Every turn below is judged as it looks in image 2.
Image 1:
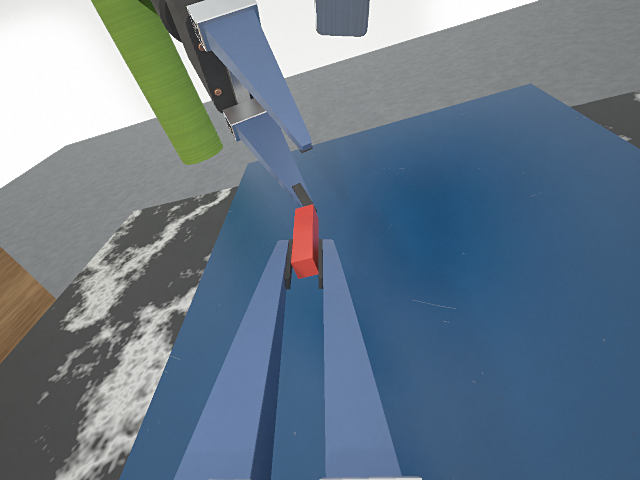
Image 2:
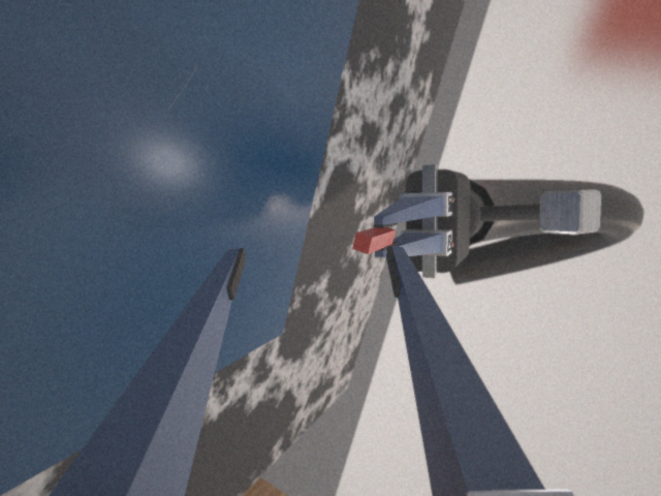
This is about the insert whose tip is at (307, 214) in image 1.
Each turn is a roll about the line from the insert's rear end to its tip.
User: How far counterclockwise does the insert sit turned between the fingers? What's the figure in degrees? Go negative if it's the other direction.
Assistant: -16
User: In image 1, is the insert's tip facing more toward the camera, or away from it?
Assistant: away
